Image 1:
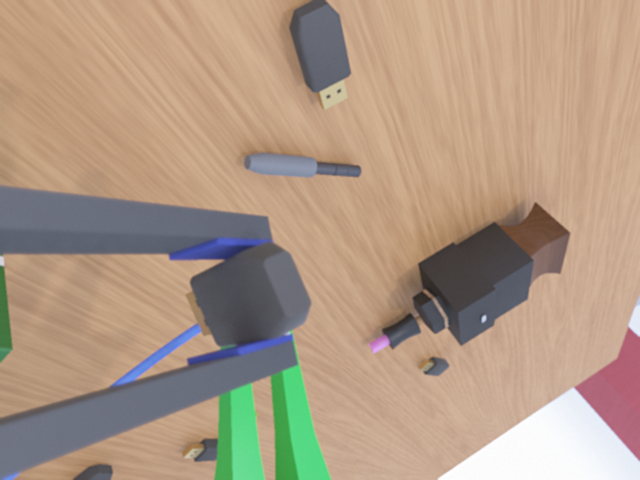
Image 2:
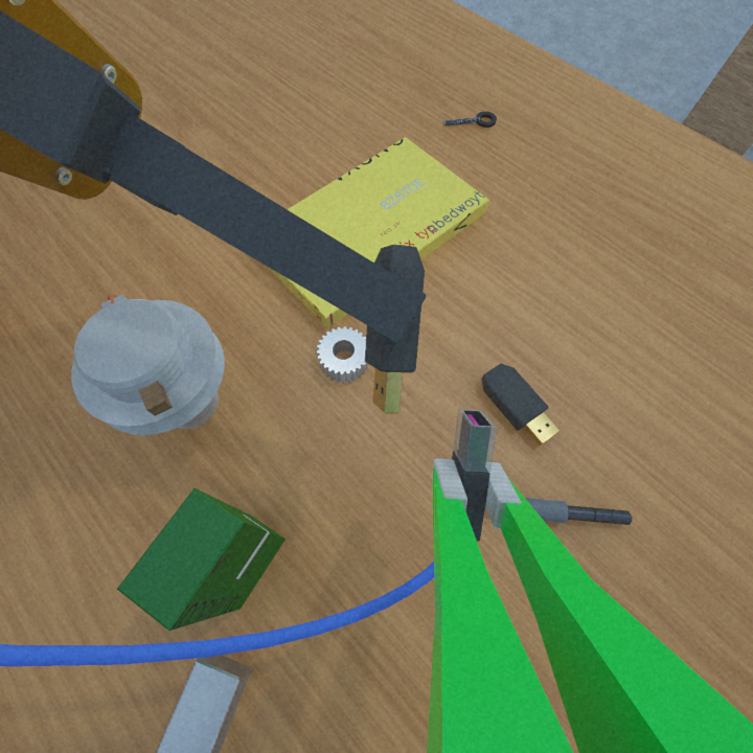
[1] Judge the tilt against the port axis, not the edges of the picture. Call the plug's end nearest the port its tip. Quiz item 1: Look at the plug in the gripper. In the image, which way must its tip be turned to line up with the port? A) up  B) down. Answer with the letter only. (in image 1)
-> A
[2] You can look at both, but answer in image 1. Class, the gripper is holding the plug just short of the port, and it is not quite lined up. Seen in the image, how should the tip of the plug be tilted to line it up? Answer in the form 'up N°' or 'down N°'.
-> up 3.9°
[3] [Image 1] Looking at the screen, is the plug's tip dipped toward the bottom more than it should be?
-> Yes
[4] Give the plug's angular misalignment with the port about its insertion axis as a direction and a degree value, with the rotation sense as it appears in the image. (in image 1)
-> anticlockwise 13.9 deg
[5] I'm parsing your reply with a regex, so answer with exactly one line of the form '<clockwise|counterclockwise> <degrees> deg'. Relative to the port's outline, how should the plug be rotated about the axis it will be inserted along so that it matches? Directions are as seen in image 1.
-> clockwise 13.9 deg
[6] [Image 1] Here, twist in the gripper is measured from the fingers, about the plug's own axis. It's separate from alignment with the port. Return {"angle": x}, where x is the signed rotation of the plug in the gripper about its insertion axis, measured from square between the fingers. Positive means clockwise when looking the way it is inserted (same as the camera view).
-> {"angle": -13.9}
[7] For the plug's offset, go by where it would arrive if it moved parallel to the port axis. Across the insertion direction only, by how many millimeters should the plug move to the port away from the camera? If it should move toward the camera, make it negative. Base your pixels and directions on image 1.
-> +26 mm
